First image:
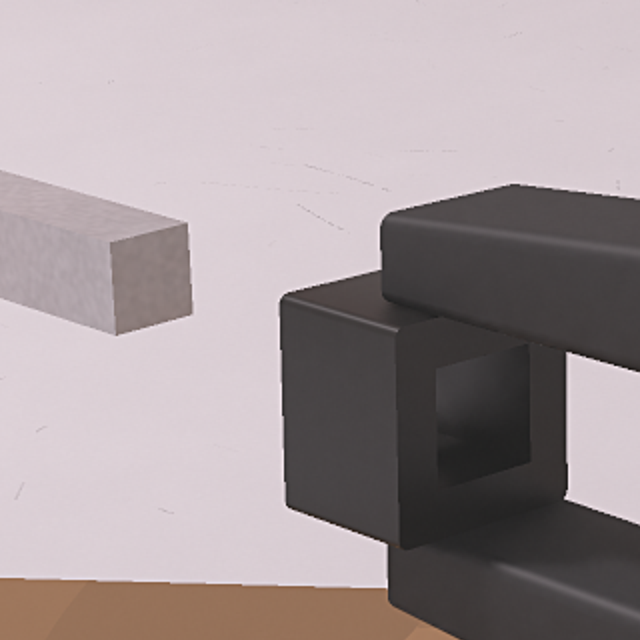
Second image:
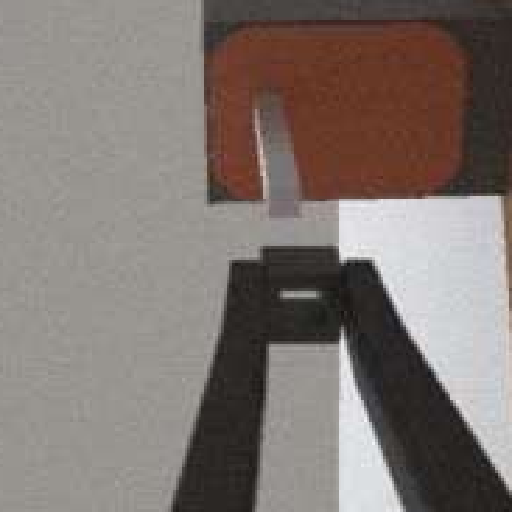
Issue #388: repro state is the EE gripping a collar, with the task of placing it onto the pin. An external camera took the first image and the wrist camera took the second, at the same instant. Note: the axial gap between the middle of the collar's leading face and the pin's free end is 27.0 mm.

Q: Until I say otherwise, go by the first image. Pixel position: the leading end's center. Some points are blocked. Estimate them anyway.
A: x=365, y=379
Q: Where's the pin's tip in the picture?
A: x=152, y=279
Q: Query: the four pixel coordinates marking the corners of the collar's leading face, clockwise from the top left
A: x=275, y=293, x=446, y=252, x=449, y=459, x=282, y=510
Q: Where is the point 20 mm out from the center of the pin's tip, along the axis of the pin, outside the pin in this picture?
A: x=335, y=334
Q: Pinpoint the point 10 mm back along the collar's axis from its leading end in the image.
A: x=470, y=412
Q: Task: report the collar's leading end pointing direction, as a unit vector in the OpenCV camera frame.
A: [-0.71, -0.17, 0.68]
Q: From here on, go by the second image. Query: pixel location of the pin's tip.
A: x=284, y=203
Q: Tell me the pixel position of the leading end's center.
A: x=297, y=279
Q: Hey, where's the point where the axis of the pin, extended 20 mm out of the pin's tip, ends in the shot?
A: x=291, y=246
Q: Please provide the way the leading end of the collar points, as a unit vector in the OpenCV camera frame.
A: [0.00, -0.37, 0.93]
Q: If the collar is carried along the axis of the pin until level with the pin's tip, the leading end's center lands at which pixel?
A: x=287, y=218
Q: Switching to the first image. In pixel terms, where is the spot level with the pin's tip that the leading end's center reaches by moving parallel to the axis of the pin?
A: x=113, y=299
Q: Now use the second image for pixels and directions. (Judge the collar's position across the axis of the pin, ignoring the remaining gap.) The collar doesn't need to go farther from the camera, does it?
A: No, it doesn't.
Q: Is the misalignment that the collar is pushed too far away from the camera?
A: Yes
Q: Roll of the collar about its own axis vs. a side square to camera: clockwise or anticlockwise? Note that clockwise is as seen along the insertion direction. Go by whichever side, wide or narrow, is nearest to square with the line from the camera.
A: Clockwise
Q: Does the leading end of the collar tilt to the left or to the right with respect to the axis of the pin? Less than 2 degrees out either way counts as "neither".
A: neither
